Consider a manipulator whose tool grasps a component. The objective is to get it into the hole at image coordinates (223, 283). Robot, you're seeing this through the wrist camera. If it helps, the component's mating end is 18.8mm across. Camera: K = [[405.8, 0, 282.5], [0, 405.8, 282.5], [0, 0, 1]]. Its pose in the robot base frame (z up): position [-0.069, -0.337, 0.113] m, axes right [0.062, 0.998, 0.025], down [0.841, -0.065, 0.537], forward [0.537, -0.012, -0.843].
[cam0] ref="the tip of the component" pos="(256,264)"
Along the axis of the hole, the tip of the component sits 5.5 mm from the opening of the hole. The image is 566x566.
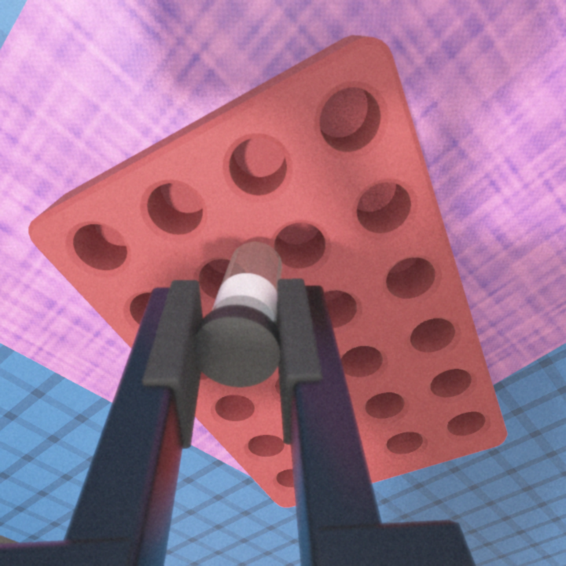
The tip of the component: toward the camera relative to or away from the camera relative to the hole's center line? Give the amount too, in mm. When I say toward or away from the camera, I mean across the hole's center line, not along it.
13.5 mm toward
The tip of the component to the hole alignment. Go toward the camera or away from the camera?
away
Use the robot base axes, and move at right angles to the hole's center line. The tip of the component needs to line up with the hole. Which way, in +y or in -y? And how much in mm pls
14.3 mm -y
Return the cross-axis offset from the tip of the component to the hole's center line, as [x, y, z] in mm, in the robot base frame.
[10.5, -14.3, 0.0]
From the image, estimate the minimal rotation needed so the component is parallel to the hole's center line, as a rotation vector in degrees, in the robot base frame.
[-4, 4, 0]
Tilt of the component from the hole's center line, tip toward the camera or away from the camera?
away
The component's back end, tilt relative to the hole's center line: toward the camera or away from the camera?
toward
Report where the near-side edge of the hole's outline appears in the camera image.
(225,261)
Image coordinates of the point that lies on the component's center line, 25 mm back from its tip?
(248,299)
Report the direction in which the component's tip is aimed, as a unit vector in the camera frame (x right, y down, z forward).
[0.04, -0.48, 0.88]
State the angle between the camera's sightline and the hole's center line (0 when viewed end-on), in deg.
33
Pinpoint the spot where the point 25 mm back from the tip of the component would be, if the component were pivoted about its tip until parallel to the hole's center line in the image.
(254,304)
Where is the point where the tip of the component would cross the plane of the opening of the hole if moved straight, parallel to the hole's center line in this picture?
(256,257)
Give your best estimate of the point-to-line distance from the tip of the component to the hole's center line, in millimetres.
17.8
